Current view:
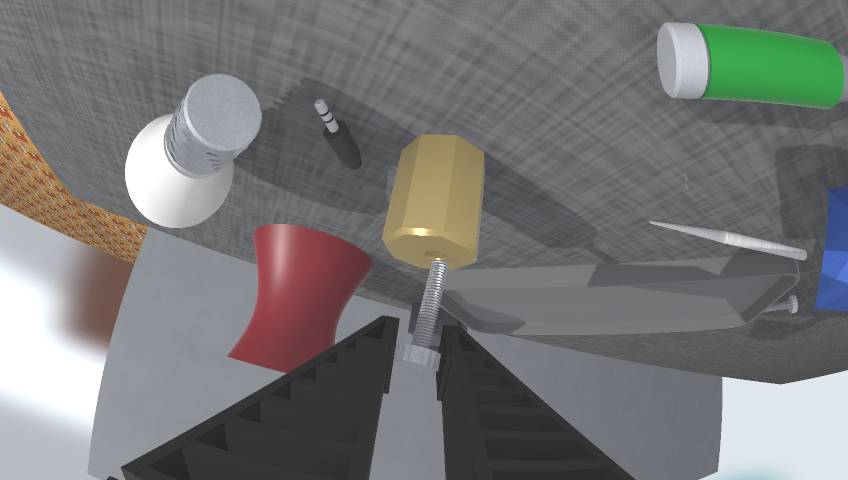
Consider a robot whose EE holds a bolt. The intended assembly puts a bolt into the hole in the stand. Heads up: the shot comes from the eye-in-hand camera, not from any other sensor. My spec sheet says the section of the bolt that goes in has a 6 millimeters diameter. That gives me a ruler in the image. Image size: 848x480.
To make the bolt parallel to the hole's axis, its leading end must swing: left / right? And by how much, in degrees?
5.2 degrees left

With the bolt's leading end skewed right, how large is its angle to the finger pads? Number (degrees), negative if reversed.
6.5

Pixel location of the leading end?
x=440, y=264

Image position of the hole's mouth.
x=435, y=255

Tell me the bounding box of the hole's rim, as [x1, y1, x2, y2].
[425, 251, 446, 259]

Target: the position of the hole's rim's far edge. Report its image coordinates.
x=435, y=259

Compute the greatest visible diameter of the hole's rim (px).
21

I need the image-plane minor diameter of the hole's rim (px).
8

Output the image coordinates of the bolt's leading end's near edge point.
x=441, y=260

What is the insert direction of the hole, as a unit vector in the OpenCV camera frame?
[0.15, -0.90, 0.41]

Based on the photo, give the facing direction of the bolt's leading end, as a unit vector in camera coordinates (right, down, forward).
[0.24, -0.88, 0.42]

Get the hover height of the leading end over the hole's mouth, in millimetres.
3

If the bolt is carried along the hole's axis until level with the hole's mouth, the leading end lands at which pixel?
x=441, y=255

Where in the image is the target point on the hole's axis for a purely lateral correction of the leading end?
x=434, y=263

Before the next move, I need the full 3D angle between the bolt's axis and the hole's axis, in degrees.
5.2
